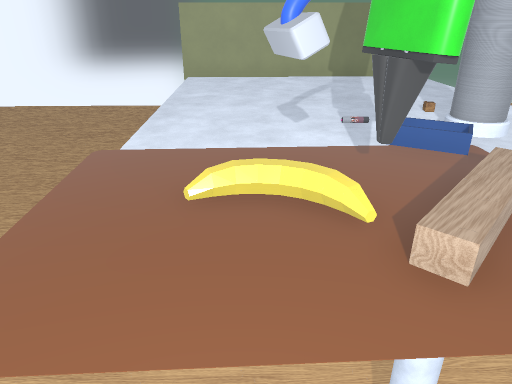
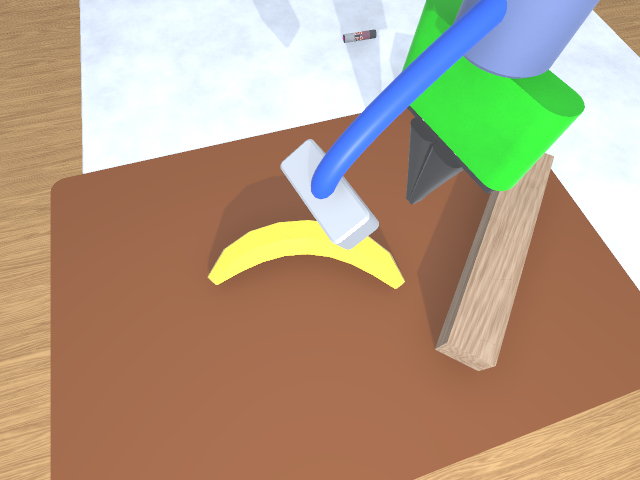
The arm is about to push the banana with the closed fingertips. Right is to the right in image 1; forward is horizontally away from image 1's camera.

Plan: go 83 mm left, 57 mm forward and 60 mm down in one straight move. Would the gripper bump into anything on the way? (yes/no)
yes
